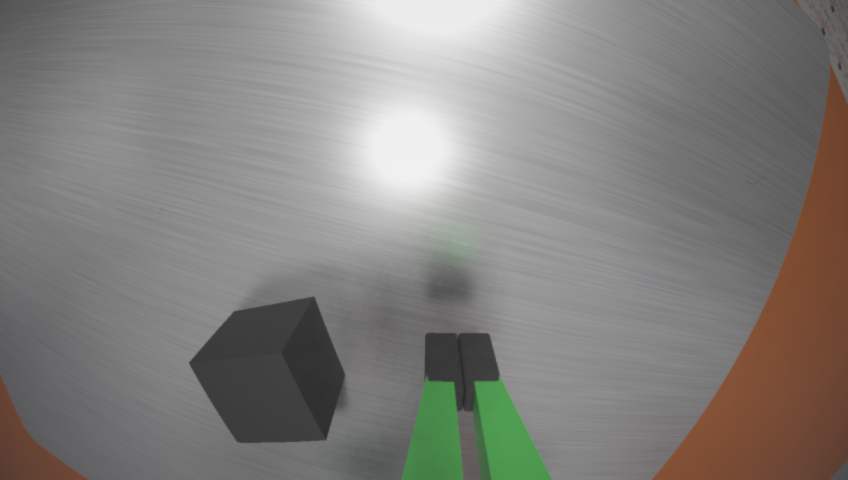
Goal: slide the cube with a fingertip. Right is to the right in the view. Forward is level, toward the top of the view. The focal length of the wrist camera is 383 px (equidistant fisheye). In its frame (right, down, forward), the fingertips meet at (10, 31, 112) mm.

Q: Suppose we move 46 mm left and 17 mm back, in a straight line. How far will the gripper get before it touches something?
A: About 35 mm
